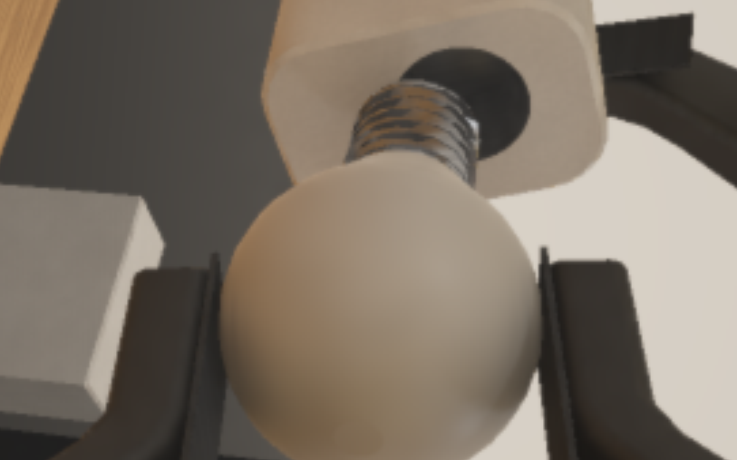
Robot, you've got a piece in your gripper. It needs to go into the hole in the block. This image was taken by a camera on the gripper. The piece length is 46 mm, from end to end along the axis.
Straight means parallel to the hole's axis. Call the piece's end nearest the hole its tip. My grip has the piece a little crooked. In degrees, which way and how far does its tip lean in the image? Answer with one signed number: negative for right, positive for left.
-4.1°
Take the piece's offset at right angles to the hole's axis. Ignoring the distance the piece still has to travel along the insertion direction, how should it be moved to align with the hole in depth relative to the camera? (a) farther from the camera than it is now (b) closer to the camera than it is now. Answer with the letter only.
b
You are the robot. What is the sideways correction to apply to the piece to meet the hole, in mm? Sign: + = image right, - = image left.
+4.7 mm
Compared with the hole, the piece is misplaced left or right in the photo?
Left
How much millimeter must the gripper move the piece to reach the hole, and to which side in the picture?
4.7 mm to the right
